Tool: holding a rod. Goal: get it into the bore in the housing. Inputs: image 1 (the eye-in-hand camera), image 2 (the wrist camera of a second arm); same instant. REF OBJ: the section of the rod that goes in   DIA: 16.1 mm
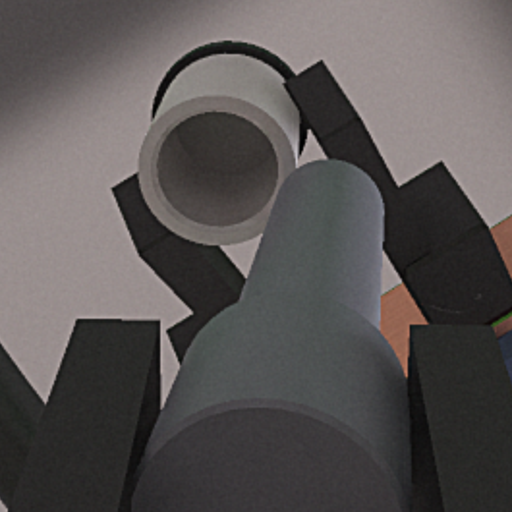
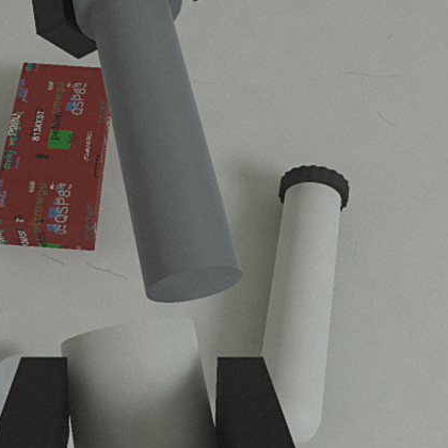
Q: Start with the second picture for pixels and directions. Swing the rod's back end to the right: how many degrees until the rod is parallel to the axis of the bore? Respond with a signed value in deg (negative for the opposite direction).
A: 1

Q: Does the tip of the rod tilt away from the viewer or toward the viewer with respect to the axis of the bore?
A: toward

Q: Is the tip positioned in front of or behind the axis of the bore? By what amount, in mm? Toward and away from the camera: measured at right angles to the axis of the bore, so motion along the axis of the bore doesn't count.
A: in front, 11.8 mm

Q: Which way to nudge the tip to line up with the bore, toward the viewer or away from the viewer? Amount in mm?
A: away, 11.8 mm

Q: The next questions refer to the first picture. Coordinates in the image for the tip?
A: (328, 212)

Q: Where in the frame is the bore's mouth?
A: (217, 171)

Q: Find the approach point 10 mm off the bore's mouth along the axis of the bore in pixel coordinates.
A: (210, 196)

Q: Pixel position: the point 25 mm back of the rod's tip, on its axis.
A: (317, 272)

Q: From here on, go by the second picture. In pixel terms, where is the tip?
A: (194, 285)

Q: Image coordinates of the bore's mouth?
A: (127, 334)

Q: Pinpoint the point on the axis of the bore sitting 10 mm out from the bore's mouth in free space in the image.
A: (118, 279)

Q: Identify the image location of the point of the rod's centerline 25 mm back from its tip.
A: (163, 155)

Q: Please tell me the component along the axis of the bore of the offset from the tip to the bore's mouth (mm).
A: 4.0 mm

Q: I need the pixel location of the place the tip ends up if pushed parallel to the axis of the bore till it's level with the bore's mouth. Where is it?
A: (199, 309)

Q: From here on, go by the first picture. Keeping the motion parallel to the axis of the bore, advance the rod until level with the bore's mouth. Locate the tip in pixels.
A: (328, 202)

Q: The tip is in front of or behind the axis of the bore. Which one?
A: behind
